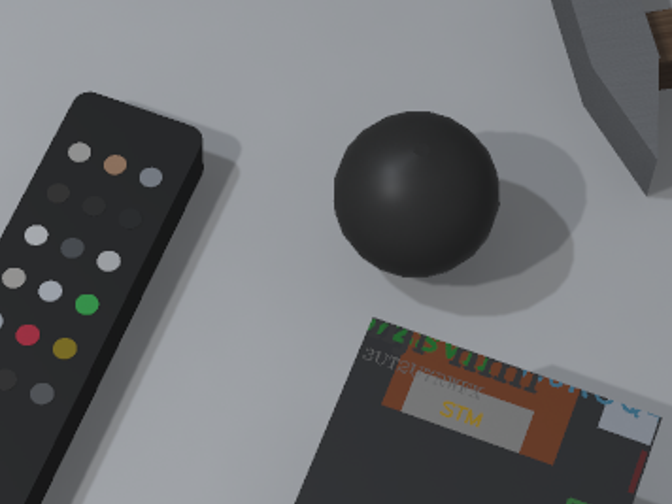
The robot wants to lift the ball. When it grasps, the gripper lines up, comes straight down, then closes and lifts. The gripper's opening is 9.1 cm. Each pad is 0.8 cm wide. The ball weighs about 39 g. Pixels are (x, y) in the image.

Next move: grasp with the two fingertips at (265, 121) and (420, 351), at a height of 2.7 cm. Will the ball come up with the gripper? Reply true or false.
false
